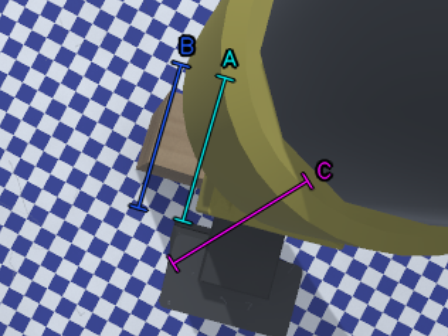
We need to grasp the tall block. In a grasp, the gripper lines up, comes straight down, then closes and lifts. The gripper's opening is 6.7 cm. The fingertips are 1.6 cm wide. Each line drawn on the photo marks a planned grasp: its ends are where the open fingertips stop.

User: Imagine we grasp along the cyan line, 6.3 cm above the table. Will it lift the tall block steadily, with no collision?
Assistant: Yes.
